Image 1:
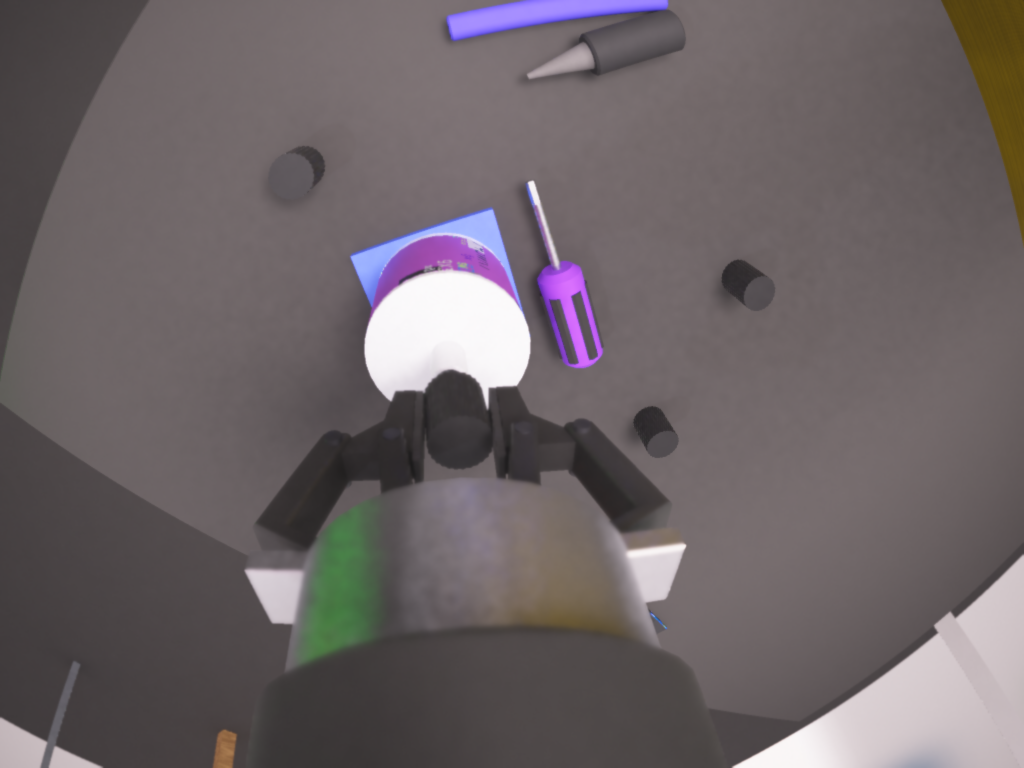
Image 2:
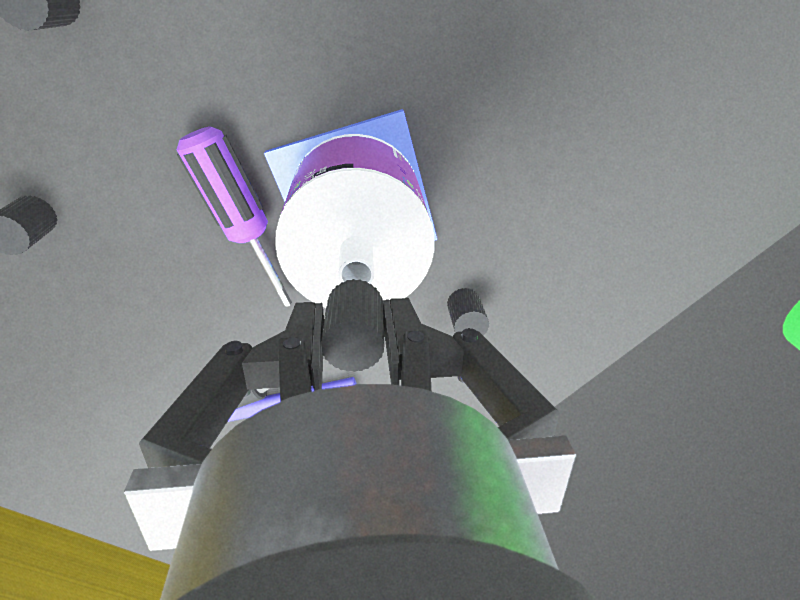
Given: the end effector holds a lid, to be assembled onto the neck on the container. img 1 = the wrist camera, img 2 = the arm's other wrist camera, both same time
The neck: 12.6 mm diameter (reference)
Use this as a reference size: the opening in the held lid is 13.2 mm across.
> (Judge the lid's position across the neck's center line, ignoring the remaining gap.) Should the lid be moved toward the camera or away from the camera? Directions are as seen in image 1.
away from the camera
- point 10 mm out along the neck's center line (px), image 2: (356, 289)
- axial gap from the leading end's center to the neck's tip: 13.3 mm
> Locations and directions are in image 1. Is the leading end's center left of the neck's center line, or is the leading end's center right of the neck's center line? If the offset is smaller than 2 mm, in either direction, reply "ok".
ok
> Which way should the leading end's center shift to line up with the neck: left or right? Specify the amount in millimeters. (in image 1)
left, 0.5 mm
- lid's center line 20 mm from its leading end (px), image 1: (459, 436)
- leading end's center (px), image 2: (355, 303)
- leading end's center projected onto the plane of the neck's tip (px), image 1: (451, 374)
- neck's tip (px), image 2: (356, 274)
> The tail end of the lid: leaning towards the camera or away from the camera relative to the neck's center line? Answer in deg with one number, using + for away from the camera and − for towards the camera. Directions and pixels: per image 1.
0.0
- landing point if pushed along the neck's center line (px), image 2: (355, 282)
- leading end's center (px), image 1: (453, 396)
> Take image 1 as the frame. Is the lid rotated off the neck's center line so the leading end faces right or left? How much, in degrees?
left, 2.1 degrees
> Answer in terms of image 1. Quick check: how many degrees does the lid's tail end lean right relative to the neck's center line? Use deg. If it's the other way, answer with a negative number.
2.1
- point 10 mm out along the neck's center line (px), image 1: (451, 399)
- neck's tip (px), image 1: (450, 382)
